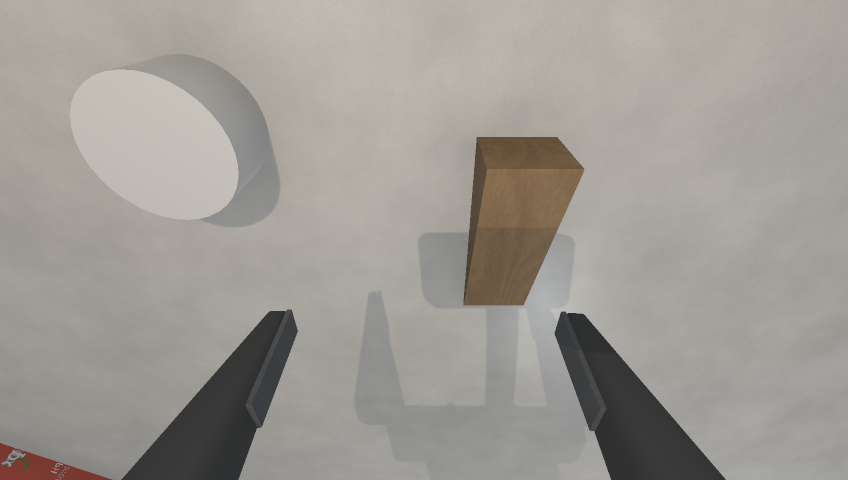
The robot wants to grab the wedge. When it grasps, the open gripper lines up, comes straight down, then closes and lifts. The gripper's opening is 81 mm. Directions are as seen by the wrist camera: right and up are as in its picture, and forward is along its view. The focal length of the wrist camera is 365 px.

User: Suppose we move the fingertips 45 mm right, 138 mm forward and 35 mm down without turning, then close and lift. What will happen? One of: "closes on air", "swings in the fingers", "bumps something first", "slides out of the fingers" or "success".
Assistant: closes on air

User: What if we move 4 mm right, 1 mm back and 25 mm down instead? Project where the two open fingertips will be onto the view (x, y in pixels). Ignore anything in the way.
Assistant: [307, 403] and [573, 406]

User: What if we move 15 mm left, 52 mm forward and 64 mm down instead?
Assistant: [302, 435] and [481, 436]

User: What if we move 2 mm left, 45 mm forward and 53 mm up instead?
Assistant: [327, 174] and [515, 175]

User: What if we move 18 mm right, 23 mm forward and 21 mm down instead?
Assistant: [365, 361] and [582, 363]

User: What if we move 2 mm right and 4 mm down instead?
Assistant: [302, 332] and [564, 334]

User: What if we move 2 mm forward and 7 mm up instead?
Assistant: [297, 296] and [555, 298]

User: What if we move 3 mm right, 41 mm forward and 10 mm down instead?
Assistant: [336, 323] and [529, 325]

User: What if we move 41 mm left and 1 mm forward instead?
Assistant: [166, 319] and [425, 321]
